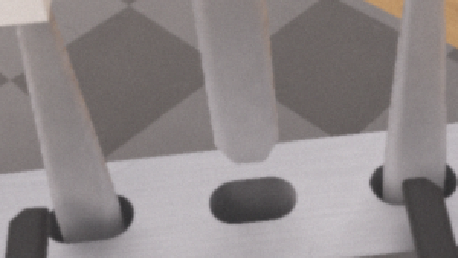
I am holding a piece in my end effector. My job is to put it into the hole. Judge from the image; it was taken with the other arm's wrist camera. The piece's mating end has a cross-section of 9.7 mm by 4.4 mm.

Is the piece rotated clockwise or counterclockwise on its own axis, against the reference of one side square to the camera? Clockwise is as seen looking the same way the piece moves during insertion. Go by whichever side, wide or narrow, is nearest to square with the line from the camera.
clockwise
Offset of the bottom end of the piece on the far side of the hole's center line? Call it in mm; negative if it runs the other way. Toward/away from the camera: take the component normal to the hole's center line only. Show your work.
Lower end at [248, 156], hole at [252, 199]
Gap along the axis ≈ 8.4 mm
Pushed straight in, it lands at [252, 191]
Its miss has a component of 8.1 px away from the camera
Scale that way ≈ 5.07 px/mm
Offset = 8.1 / 5.07 = 1.6 mm
So: 1.6
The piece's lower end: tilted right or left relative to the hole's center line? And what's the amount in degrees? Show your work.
Lower end at [248, 156]
30 mm back along its center line: [229, 7]
If it were straight, that would be at [233, 5]
The difference has a component of 3.4 px left
At about 7.51 px/mm, that's 3.4 / 7.51 = 0.5 mm
Its rear end leans asin(0.5 / 30) = 1° that way, so its lower end points right
So: 1° right
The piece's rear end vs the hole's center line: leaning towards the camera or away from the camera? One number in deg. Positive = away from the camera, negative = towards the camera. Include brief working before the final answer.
If it were straight, the piece would be seen about 41° from end-on
It's seen about 40° from end-on
Its rear end leans 41 - 40 = 1° towards the camera, so its lower end points away from the camera
So: -1
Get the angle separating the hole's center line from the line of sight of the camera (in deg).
39
